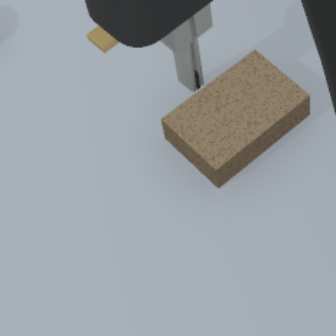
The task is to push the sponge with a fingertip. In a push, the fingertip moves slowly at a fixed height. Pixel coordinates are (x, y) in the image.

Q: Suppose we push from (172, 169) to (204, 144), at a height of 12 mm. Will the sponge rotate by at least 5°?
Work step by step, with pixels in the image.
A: In the image, it goes mostly right.
The center of mass is at (237, 116).
The push's line passes through the center of mass.
Pushing right, through the center of mass, slides it with almost no turn.
Answer: No.
